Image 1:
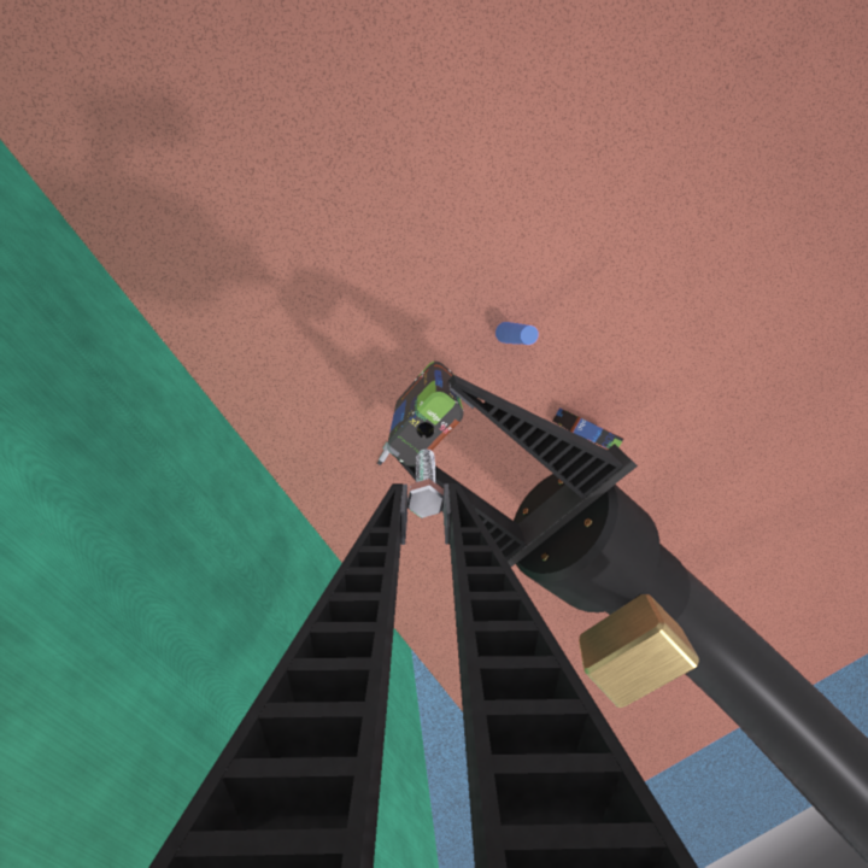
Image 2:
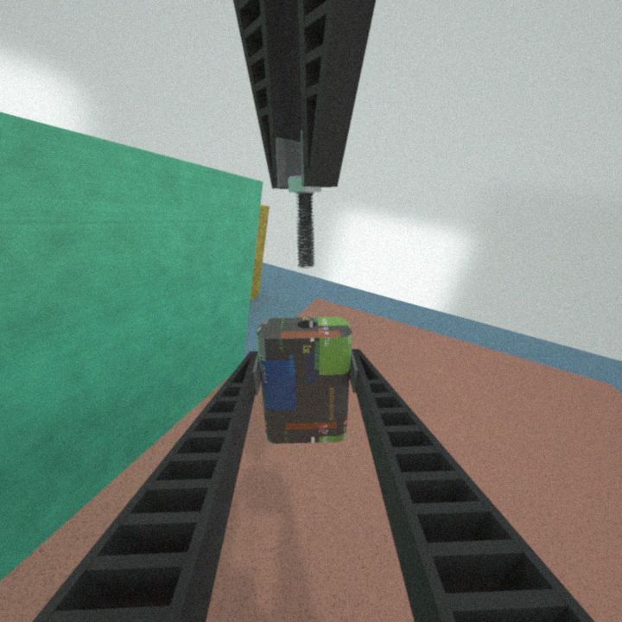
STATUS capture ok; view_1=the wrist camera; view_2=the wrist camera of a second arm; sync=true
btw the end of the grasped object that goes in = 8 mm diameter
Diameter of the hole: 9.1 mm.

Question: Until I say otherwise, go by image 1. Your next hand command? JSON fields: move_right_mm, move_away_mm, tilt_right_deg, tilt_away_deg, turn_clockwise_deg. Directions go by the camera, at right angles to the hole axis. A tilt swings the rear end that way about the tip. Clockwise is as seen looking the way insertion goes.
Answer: {"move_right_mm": -0.1, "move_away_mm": -0.1, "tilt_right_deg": 0, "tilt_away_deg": 0, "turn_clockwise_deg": 0}
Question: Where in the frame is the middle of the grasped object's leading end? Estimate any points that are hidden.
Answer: (425, 456)
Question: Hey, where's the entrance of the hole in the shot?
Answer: (425, 430)
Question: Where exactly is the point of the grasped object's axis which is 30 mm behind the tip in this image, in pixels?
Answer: (425, 495)
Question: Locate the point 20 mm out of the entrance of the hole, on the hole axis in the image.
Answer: (425, 448)
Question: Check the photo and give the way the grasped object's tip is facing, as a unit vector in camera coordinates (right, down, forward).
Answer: [-0.02, -0.42, 0.91]
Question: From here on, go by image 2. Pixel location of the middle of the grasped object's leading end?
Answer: (305, 266)
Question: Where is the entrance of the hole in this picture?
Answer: (306, 324)
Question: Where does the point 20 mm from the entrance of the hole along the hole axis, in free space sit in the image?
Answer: (306, 283)
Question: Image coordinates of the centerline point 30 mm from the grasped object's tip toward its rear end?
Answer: (304, 190)
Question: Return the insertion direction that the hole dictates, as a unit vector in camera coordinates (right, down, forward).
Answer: [0.01, 0.93, 0.37]
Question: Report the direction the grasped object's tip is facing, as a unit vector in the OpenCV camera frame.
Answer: [0.01, 0.93, 0.37]
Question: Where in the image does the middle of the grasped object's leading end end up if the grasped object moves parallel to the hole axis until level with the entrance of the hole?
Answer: (306, 324)
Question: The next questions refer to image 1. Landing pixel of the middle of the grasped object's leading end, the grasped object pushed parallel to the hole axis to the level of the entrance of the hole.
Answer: (425, 430)
